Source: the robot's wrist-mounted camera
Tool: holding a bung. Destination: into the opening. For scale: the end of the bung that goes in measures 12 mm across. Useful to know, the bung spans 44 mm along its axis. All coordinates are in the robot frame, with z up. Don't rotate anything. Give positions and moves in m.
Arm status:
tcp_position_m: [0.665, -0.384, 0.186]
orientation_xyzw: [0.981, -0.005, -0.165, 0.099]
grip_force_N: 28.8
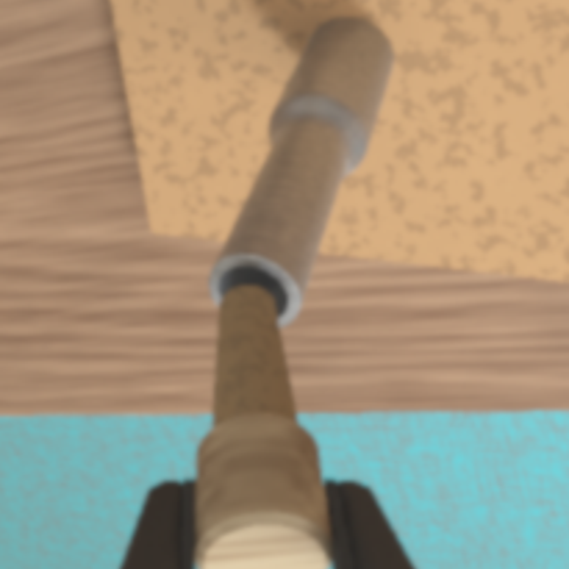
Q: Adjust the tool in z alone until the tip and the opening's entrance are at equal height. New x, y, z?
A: [0.665, -0.384, 0.183]
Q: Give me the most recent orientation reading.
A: [0.981, -0.005, -0.165, 0.099]
